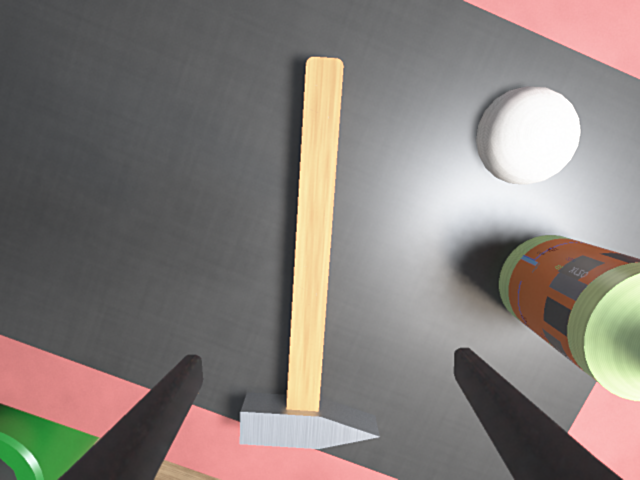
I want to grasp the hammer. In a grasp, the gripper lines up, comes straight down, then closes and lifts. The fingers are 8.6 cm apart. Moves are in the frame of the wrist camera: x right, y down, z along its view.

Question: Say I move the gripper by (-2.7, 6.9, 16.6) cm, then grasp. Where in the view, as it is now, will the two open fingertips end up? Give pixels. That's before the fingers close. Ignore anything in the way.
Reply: (229, 392) and (345, 390)

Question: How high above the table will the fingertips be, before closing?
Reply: 0.3 cm

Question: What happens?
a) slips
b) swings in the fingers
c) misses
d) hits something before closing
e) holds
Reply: e
